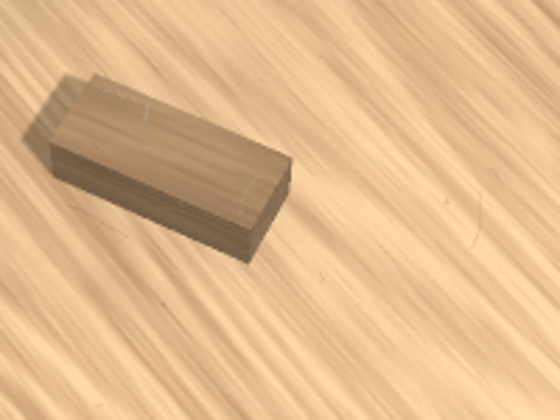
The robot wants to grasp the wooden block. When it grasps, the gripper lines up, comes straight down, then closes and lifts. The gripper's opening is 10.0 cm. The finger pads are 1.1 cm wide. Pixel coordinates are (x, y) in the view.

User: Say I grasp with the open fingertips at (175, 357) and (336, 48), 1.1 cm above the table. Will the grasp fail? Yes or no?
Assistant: No
